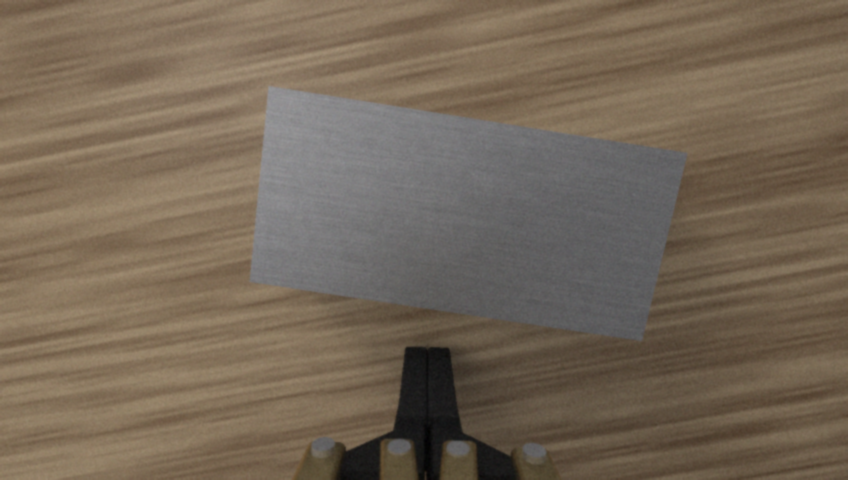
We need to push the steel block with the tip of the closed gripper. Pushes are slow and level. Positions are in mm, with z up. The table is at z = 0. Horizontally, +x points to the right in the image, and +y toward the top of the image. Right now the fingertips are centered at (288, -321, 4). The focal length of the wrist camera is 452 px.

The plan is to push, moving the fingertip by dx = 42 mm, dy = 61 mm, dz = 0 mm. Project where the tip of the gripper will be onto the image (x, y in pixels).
(568, 184)

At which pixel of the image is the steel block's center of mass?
(459, 213)

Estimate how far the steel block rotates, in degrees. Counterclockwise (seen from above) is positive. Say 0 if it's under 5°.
41
